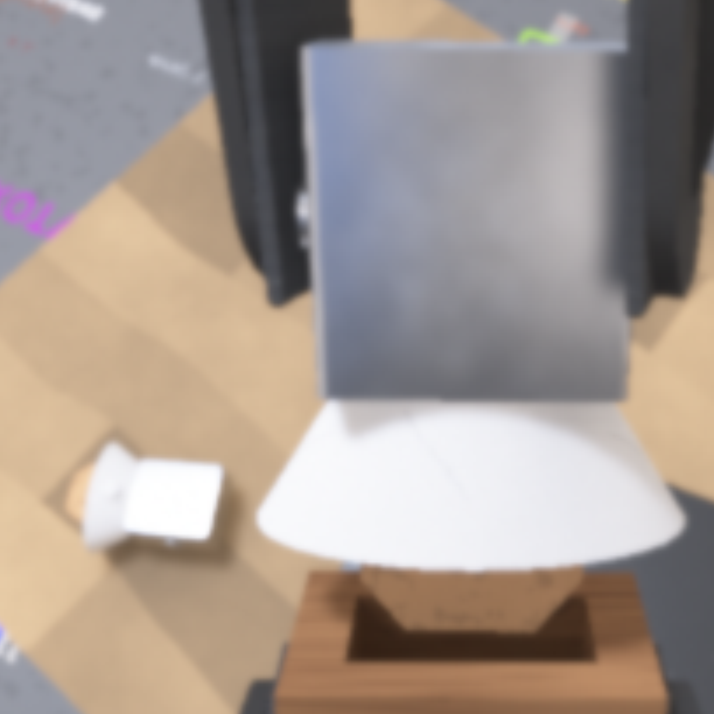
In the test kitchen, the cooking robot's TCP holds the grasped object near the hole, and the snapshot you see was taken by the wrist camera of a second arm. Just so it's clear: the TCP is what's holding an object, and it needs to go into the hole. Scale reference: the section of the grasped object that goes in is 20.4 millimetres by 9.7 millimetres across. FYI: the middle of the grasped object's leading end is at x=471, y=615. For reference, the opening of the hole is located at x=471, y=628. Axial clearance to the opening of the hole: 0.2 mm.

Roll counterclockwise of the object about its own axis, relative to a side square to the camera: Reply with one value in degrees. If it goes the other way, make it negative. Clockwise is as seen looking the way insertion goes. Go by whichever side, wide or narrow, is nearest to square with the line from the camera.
0.0
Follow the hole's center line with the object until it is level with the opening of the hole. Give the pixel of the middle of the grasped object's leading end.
x=471, y=617
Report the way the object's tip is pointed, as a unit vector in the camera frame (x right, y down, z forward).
[-0.01, 0.92, 0.38]
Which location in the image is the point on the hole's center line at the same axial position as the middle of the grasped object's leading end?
x=471, y=626
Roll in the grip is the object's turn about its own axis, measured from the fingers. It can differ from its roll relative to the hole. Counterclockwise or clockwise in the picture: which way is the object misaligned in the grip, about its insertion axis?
counterclockwise
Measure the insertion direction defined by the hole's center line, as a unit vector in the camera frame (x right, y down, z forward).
[-0.01, 0.92, 0.39]
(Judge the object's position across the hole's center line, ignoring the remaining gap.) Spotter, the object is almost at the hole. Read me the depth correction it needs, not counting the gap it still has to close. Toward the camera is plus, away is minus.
+2 mm
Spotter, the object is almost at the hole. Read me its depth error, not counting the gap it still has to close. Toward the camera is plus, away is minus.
-2 mm
